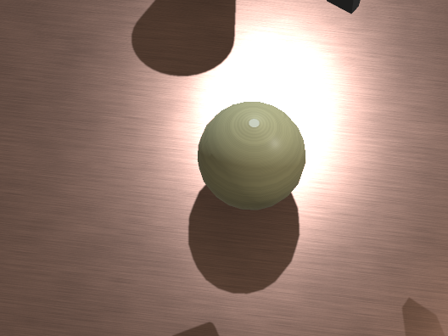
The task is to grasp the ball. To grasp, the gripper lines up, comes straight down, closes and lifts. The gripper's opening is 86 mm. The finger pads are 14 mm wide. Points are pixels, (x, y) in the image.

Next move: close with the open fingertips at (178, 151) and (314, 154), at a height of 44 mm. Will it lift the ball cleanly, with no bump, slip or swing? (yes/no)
yes
